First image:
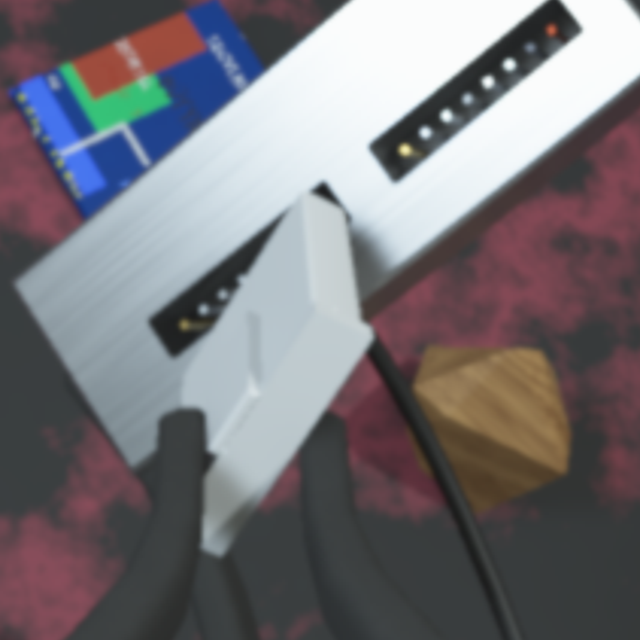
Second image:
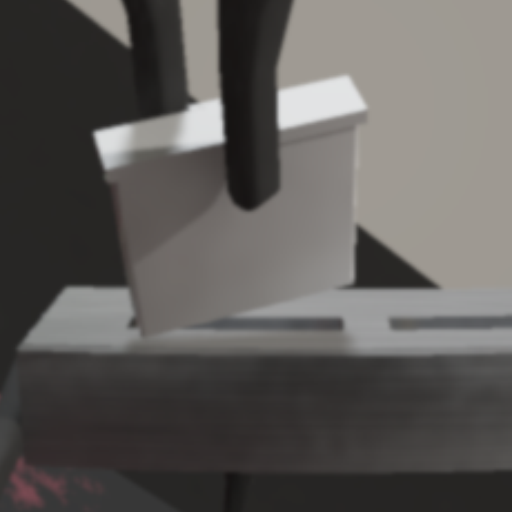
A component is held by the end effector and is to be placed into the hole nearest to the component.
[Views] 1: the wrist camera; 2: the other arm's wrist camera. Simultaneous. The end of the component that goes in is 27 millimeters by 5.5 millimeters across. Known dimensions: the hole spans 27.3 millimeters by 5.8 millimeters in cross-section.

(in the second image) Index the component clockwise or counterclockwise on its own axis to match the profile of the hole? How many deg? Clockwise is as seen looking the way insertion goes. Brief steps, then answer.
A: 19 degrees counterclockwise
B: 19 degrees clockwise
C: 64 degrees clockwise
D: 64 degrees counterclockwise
Across its leading end, its midline runs from x=136, y=323 to x=346, y=269
Matched to the hole, that would run from x=134, y=295 to x=353, y=296
So it's rolled about 19° counterclockwise
=> B

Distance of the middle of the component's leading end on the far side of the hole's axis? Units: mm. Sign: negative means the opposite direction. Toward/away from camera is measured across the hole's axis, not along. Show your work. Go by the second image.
The second image: leading end at x=243, y=296, hole at x=235, y=323
The first image: leading end at x=261, y=296, hole at x=247, y=271
Let g be the gap along the axis, d the offset away from the second image's camera, and s the offset to the right in the second image
s ≈ 1.0 mm
In the second image it looks 3.3 mm out along the axis: 0.96 g + 0.29 d = 3.3
In the first image it looks 2.8 mm across the axis (down is positive): -0.77 d - 0.63 s = 2.8
Solving: g = 4.8 mm, d = -4.5 mm
=> -4.5

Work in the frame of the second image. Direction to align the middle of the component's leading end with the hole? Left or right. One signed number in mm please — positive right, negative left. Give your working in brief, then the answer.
Leading end at x=243, y=296, hole at x=235, y=323
Gap along the axis ≈ 4.8 mm
Pushed straight in, it lands at x=243, y=333
Its miss has a component of 7.7 px right
Scale that way ≈ 7.99 px/mm
Offset = 7.7 / 7.99 = 1.0 mm
=> -1.0

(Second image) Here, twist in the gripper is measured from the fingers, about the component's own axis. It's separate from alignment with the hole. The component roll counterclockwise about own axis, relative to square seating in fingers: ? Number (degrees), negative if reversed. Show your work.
Across its leading end, its midline runs from x=136, y=323 to x=346, y=269
Square in the fingers, that would run from x=162, y=360 to x=317, y=237
So it's rolled about 28° clockwise
=> -28

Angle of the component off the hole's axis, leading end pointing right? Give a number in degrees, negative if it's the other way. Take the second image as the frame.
2

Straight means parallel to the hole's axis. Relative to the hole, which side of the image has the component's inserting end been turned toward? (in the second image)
Right

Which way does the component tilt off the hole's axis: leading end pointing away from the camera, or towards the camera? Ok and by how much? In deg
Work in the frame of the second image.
34 degrees away

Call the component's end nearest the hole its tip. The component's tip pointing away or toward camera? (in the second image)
away
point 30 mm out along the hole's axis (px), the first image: x=134, y=272
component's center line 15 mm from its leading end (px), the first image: x=264, y=366
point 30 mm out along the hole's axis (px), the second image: x=233, y=87
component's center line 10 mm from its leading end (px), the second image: x=239, y=240
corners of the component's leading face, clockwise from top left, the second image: x=131, y=306, x=339, y=253, x=354, y=284, x=141, y=340
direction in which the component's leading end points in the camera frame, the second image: [0.00, 0.76, 0.65]
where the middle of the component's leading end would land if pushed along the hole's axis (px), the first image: x=277, y=295

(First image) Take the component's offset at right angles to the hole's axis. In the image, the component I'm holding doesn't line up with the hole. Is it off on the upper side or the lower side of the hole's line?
lower
